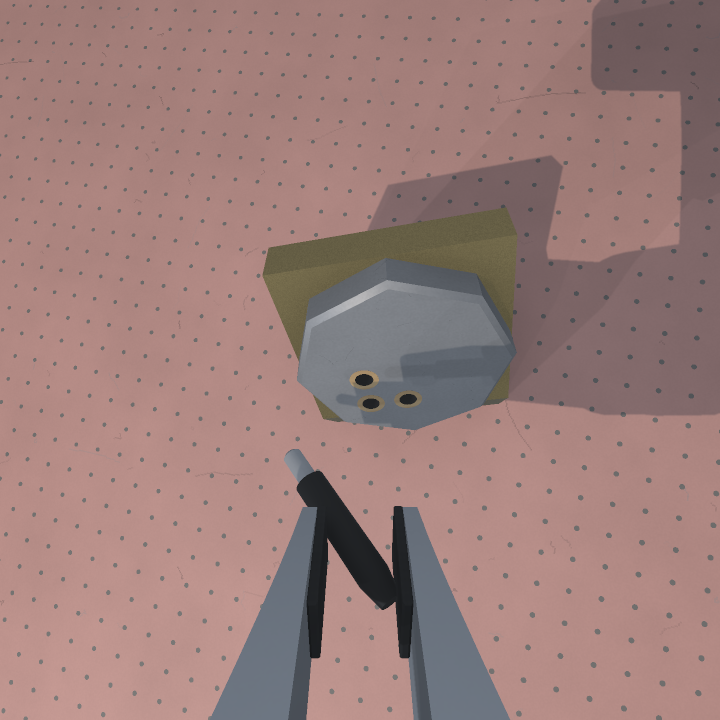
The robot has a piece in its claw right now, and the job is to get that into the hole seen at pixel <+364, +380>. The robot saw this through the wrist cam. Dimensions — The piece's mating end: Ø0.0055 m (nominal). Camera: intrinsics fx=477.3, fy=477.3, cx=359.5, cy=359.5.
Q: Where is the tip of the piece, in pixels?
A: [290, 453]

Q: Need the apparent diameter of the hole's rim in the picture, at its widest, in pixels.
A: 18 px

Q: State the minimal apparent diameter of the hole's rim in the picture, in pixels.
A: 12 px

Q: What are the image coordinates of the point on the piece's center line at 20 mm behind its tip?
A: [326, 506]

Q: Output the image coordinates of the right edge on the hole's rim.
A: [373, 380]

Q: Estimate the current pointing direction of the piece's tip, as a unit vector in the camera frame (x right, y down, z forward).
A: [-0.56, -0.61, 0.56]

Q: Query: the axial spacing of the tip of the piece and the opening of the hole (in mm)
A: 28.1 mm

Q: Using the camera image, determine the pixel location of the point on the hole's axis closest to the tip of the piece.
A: [364, 453]

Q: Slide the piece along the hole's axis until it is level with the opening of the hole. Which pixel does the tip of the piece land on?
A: [299, 380]

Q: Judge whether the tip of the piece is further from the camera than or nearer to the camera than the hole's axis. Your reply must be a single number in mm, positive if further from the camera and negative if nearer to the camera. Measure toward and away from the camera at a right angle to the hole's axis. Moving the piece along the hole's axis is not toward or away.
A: 2.1

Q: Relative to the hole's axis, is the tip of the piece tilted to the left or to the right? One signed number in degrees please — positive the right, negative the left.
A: -34.3

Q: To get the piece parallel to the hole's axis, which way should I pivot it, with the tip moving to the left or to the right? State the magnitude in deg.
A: right, 34.3°
